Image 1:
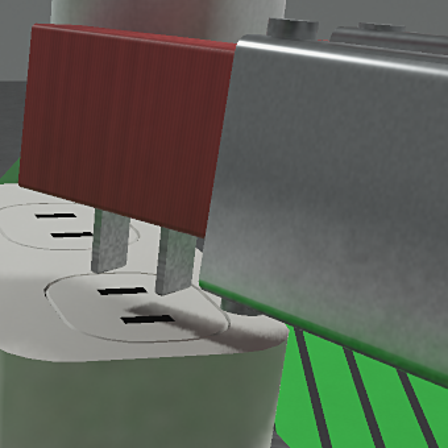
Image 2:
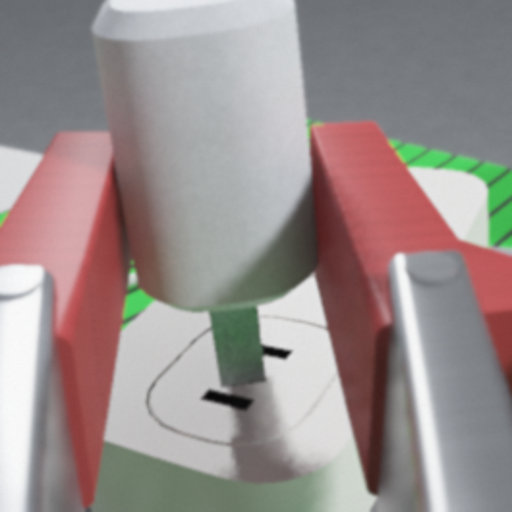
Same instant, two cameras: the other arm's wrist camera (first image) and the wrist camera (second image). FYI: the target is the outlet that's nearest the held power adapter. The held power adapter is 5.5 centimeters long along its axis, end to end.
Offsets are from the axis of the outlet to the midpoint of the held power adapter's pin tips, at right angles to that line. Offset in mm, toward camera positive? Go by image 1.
1.1 mm
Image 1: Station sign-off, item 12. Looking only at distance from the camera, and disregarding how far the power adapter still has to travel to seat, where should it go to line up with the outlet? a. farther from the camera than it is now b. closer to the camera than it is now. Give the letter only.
a
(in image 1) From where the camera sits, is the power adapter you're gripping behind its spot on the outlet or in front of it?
In front
